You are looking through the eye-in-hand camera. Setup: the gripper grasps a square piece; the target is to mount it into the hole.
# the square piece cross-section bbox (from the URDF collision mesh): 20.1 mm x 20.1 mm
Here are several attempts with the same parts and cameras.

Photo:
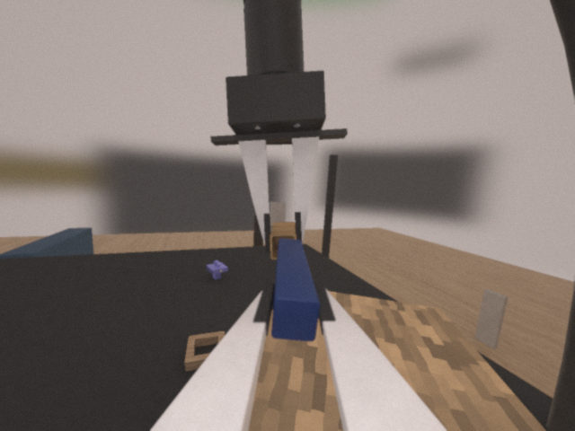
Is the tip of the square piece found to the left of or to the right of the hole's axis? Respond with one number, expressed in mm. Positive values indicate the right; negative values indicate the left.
5
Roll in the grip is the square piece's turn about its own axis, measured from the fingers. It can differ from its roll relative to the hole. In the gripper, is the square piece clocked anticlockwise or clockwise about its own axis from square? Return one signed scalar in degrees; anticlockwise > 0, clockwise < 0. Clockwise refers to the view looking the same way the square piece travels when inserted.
-9
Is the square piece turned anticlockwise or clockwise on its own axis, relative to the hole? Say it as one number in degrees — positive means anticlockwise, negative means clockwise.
-9

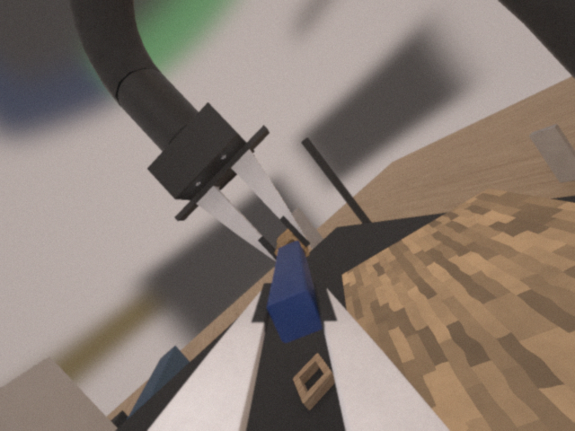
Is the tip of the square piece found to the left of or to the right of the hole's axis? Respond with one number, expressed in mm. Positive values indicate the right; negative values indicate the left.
0
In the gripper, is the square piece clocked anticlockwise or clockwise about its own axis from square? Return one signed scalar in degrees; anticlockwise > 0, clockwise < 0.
21
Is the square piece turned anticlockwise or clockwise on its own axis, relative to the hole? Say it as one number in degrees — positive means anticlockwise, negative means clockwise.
-21
